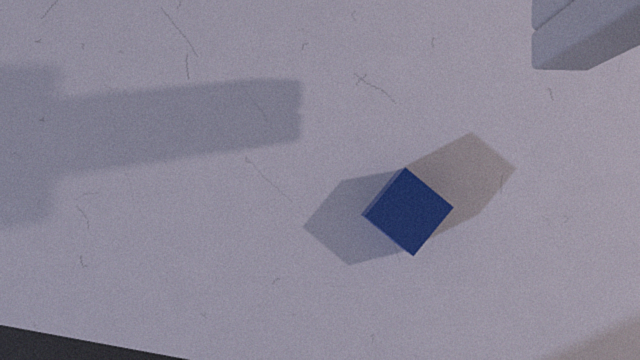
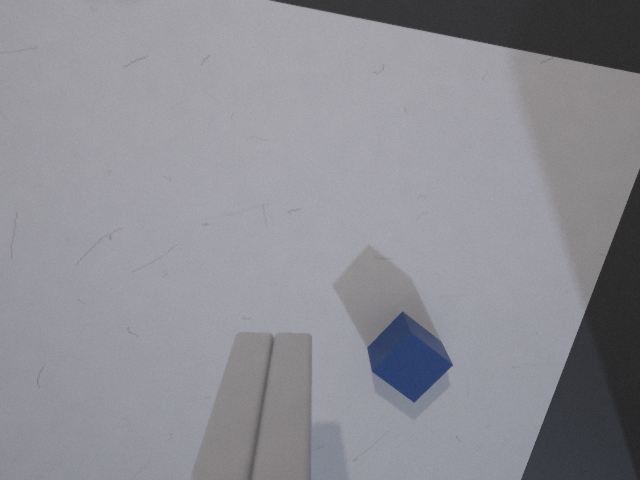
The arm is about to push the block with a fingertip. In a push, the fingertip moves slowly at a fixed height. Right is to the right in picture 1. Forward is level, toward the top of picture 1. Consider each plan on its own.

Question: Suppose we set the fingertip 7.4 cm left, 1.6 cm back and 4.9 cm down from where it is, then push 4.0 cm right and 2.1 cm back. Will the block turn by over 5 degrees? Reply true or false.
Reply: true

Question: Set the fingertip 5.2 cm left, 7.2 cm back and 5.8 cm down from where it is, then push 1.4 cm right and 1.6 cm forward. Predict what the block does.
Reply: It slides along with almost no turn.

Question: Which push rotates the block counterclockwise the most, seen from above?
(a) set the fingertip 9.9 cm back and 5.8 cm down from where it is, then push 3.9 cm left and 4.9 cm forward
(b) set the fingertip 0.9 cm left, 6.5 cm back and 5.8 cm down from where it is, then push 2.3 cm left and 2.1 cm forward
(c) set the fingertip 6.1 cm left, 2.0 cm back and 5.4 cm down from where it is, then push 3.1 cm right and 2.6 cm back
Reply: (b)
